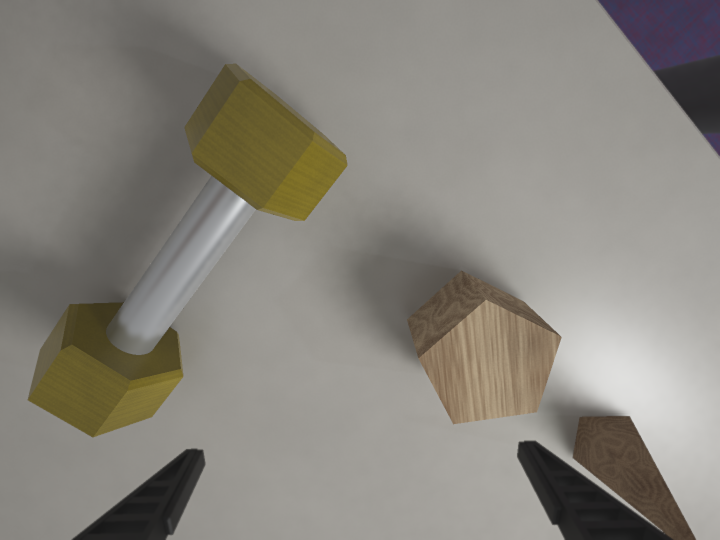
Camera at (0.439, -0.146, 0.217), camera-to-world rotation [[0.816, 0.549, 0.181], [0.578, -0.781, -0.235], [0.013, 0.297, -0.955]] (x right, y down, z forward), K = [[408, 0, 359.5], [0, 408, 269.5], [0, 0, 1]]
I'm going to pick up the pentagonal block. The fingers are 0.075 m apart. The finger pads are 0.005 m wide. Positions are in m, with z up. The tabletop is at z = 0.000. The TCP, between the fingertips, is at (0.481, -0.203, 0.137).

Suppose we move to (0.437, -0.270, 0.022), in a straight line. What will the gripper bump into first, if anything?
The dumbbell
